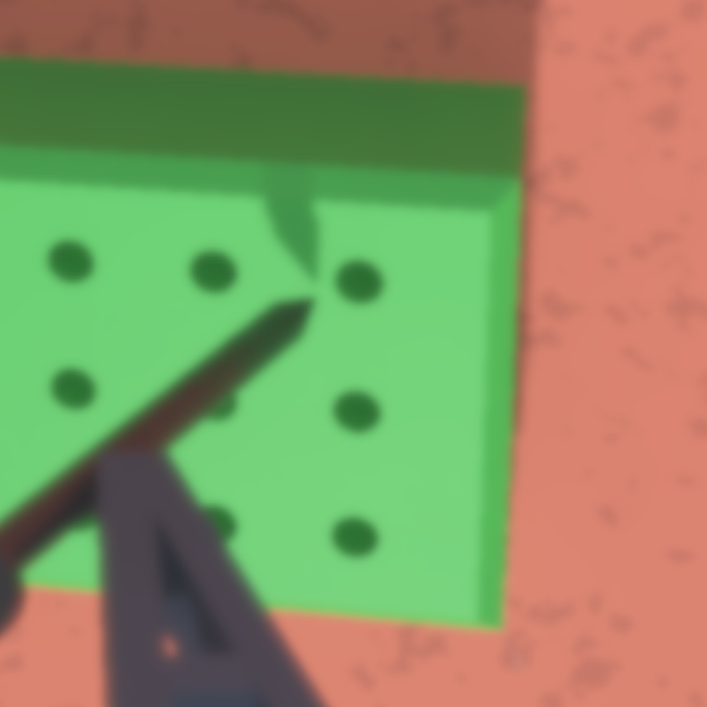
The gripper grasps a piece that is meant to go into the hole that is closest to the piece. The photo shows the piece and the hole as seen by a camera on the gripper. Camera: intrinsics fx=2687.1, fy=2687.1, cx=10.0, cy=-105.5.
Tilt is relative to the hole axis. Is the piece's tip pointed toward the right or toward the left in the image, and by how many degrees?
Toward the right, 19°
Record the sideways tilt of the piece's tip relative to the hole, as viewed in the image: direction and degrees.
Right, 19°
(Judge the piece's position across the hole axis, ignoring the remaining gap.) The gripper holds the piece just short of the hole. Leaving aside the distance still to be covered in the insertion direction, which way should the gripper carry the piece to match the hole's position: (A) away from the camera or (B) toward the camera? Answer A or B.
B
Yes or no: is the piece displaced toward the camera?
No
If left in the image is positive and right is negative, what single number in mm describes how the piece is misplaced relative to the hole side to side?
+2.7 mm
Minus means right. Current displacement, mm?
2.7 mm
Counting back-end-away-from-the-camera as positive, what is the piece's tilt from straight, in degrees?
-2 degrees
